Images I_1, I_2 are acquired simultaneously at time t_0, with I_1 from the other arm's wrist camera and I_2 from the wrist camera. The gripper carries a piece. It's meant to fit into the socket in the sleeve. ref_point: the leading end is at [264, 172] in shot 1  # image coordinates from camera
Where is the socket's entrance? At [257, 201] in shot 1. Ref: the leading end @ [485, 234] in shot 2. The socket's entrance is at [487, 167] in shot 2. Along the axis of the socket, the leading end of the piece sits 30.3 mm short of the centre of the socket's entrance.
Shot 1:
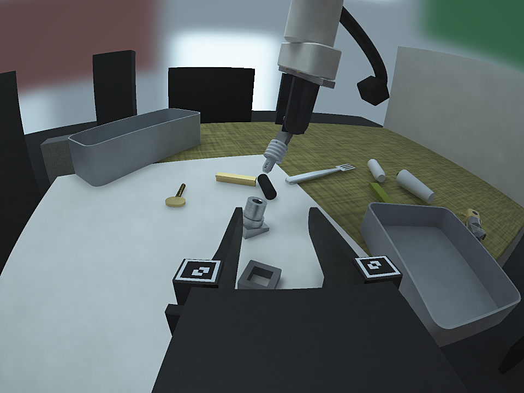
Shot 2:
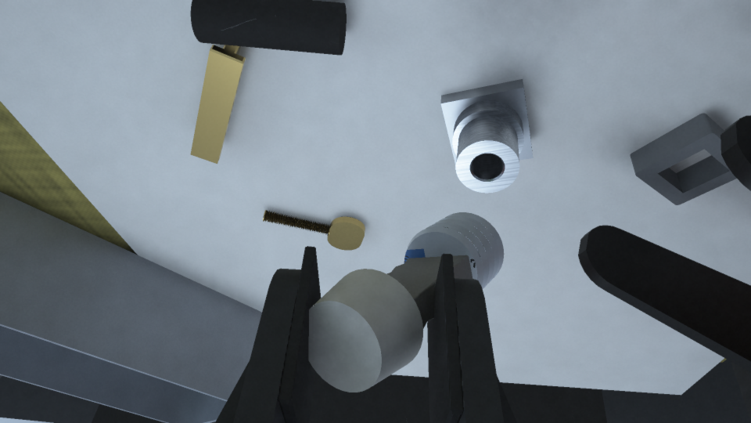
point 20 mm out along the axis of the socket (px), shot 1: [263, 182]
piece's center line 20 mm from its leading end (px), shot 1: [274, 154]
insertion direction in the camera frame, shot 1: [-0.28, 0.89, 0.36]
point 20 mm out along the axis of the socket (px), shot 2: [486, 206]
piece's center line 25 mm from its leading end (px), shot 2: [450, 261]
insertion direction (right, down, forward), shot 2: [0.19, -0.62, 0.76]
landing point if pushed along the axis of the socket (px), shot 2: [486, 172]
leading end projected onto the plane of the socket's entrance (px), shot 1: [256, 201]

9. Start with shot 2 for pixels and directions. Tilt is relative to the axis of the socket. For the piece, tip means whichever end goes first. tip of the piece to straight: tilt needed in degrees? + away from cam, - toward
-25°

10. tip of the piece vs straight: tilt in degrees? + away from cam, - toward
+25°

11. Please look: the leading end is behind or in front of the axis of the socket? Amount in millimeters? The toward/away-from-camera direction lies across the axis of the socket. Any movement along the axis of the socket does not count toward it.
1.6 mm behind

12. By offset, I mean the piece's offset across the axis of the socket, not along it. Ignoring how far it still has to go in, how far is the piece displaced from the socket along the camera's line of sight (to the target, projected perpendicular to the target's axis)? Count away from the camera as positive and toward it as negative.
+1.6 mm

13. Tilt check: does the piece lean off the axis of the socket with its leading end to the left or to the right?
right

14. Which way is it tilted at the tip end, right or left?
right

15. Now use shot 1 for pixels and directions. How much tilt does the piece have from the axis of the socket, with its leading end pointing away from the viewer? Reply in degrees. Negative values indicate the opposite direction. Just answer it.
-29

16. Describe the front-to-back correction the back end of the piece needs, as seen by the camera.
Leaning toward the camera
